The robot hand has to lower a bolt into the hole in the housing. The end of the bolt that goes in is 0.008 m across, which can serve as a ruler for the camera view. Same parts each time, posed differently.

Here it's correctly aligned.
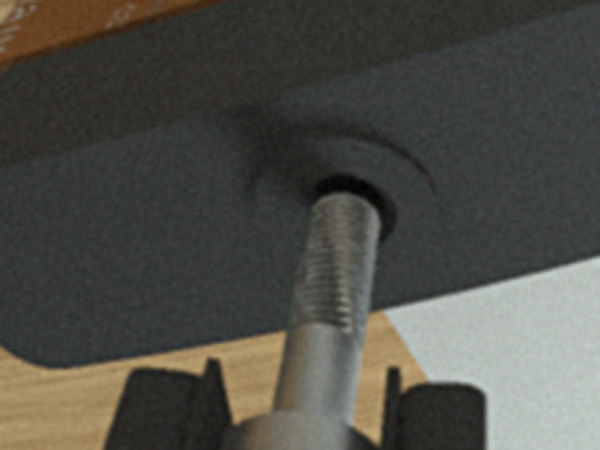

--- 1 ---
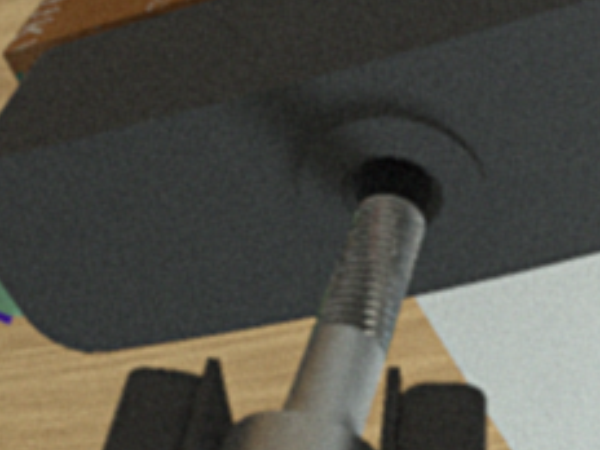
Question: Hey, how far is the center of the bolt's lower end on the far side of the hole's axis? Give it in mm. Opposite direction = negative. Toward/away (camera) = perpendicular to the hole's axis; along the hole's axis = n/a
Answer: 1.9
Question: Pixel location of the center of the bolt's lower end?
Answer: x=390, y=220
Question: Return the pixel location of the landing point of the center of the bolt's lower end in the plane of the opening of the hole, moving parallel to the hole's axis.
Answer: x=392, y=207
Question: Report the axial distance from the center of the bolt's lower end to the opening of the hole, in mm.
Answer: 2.2 mm

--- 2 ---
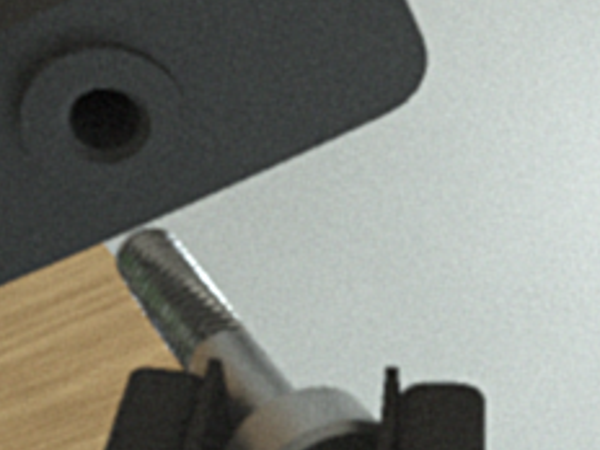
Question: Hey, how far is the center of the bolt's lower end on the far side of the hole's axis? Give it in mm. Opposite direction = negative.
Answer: 6.0
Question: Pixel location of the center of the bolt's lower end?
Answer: x=145, y=254
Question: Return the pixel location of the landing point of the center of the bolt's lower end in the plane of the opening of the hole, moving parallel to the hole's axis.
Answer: x=137, y=163
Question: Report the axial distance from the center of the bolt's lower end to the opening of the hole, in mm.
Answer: 19.0 mm

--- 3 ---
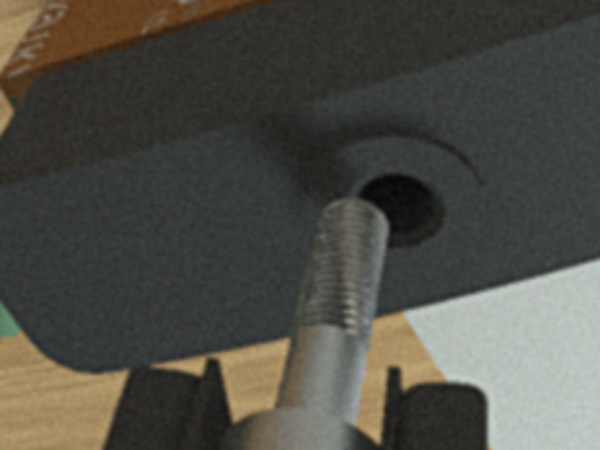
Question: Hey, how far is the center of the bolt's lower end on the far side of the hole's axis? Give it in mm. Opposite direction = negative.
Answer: -0.3
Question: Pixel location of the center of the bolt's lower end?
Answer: x=354, y=224
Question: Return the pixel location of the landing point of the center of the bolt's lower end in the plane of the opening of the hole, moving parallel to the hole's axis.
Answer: x=356, y=204
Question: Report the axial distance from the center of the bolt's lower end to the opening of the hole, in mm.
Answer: 3.6 mm

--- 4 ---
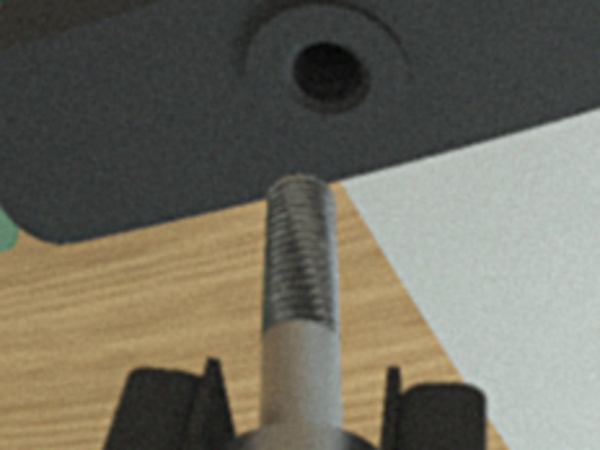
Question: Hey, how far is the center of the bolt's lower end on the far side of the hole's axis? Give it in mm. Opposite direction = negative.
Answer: 1.4
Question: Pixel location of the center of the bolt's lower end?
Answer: x=301, y=198
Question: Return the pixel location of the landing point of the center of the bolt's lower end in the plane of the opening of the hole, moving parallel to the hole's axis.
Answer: x=327, y=87
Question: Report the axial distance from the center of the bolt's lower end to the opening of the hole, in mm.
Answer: 23.3 mm

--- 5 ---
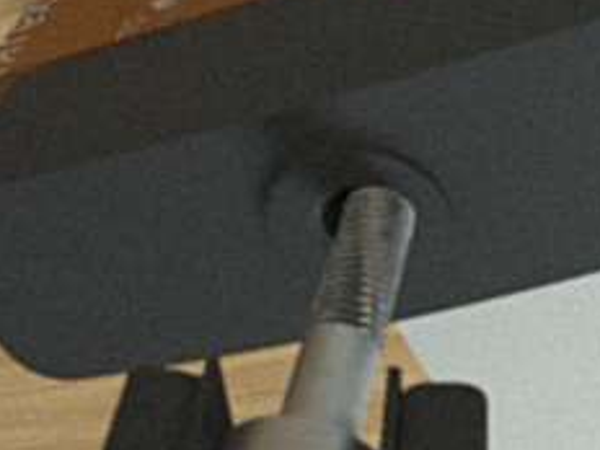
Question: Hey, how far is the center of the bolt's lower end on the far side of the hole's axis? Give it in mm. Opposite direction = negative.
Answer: -3.1
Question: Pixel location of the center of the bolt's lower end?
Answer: x=380, y=211
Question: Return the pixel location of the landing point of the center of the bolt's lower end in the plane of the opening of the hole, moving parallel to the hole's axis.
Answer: x=380, y=208
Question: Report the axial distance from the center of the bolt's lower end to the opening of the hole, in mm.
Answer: 0.6 mm

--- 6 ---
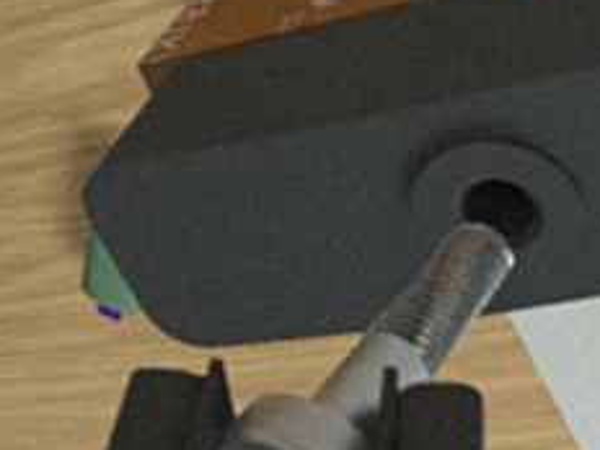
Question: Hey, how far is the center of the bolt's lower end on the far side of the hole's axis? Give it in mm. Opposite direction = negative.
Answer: -3.7
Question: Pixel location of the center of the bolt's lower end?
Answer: x=480, y=251
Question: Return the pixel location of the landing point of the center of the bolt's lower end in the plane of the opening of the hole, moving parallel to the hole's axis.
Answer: x=495, y=190
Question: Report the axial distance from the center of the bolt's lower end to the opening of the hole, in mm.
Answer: 11.8 mm

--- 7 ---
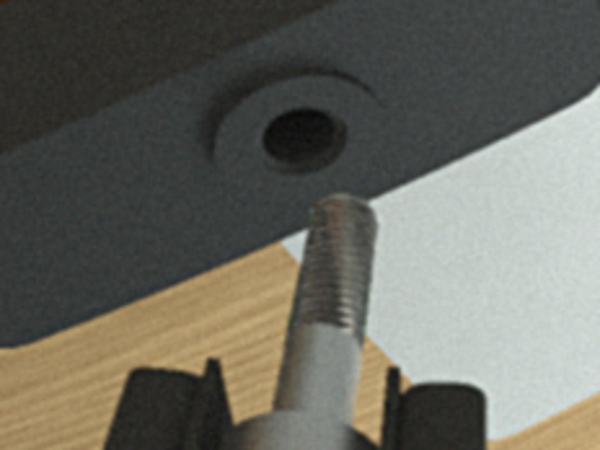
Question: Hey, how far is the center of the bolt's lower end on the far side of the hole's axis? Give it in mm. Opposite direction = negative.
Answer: 0.3
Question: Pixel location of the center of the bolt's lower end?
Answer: x=345, y=219
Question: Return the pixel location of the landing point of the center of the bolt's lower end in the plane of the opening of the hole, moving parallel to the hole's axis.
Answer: x=319, y=139
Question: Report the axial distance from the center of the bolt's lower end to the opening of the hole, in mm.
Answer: 13.3 mm
